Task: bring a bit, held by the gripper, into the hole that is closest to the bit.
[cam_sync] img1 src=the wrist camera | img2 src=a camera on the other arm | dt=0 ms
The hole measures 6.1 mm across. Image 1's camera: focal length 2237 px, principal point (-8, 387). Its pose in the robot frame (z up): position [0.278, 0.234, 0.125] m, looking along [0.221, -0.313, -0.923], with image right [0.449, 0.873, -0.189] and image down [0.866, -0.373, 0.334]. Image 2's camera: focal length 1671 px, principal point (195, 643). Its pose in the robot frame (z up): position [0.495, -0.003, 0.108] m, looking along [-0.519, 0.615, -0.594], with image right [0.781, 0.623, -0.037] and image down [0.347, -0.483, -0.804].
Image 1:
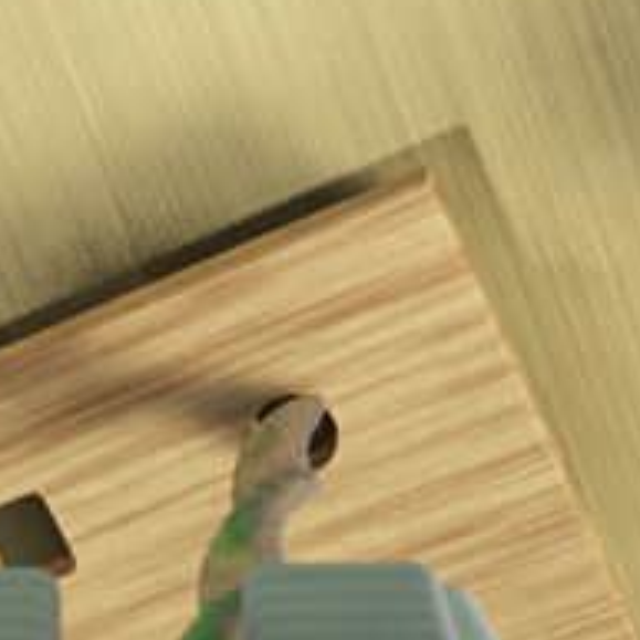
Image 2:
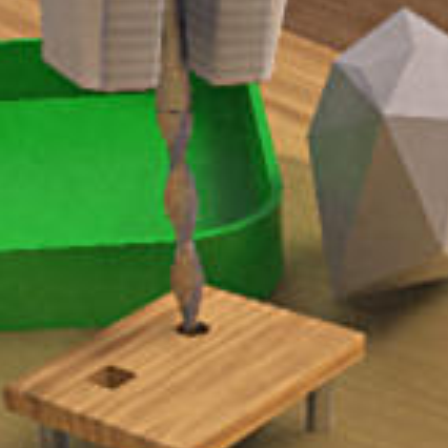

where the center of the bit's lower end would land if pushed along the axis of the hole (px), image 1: (294, 423)
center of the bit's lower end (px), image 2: (190, 325)
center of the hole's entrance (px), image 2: (192, 329)
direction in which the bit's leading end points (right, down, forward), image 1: [0.23, -0.35, 0.91]
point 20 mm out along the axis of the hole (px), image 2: (188, 219)
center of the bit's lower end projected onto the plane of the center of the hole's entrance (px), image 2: (190, 327)
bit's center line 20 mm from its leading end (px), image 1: (258, 545)
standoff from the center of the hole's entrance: 0.3 mm
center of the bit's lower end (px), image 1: (294, 424)

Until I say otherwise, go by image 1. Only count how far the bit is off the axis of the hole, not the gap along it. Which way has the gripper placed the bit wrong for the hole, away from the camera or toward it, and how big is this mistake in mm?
Toward the camera, 0.9 mm.

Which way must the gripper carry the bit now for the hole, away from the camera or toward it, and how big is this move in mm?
Away from the camera, 0.9 mm.

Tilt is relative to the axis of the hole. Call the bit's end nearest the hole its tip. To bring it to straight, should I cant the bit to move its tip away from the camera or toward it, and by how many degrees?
Tip away from the camera, 2°

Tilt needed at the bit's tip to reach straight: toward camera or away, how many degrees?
Away, 2°
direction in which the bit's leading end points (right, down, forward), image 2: [0.07, 0.78, 0.63]
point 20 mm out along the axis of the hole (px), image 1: (273, 551)
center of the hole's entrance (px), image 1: (294, 436)

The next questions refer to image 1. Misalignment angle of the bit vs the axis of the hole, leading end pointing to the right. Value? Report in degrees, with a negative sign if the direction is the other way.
2

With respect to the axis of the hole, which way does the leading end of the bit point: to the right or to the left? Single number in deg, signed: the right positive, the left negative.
2
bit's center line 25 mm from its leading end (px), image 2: (179, 189)
